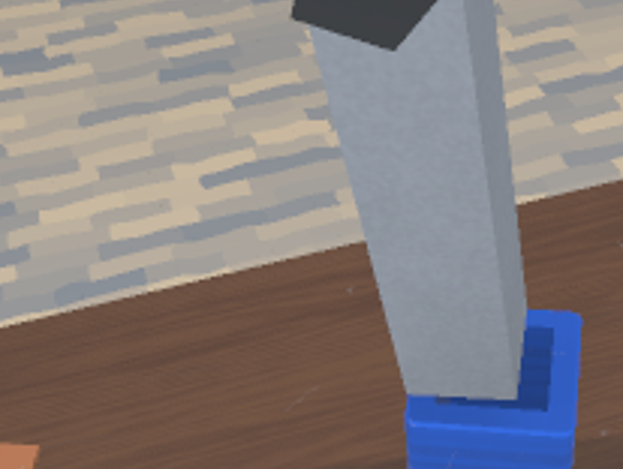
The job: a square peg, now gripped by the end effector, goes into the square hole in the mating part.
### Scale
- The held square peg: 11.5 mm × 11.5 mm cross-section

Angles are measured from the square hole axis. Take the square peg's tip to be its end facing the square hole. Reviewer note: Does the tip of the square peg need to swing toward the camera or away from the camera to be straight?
The tip needs to swing 9° toward the camera.

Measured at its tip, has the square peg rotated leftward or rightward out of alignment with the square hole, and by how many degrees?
Rightward, 5°

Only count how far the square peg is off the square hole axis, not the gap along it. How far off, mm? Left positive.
2.9 mm

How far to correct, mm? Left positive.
-2.9 mm
